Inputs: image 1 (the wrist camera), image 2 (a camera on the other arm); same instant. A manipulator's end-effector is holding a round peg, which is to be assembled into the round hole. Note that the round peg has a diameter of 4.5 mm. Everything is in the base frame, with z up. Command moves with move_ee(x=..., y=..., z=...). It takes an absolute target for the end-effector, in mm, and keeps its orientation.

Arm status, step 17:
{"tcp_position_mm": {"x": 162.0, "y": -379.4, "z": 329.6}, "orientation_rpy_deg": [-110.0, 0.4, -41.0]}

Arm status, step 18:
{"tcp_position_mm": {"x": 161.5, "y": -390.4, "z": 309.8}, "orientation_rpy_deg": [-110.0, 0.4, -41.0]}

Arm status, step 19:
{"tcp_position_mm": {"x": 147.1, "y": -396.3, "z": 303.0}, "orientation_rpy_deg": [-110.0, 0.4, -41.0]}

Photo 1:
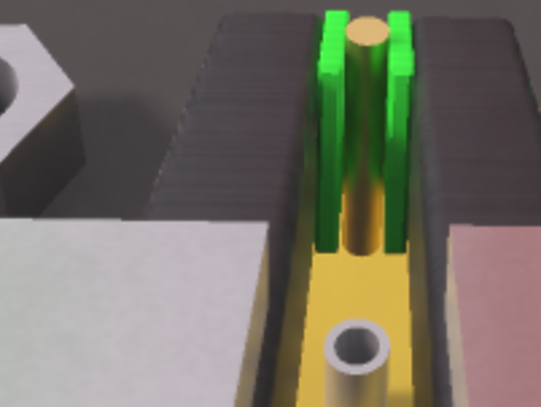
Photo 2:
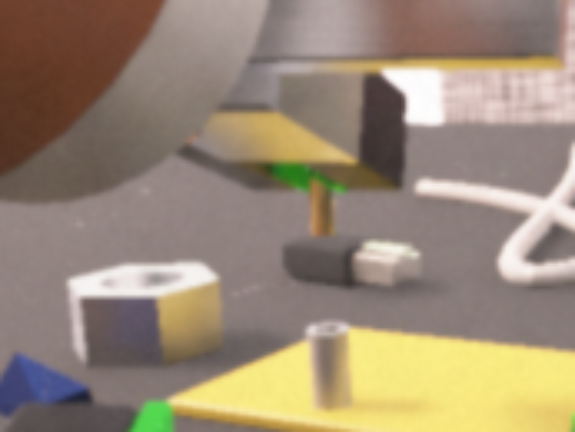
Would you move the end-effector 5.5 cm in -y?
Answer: move_ee(x=147.1, y=-451.3, z=303.0)
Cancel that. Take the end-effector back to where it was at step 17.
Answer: move_ee(x=162.0, y=-379.4, z=329.6)
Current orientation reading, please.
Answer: [-110.0, 0.4, -41.0]
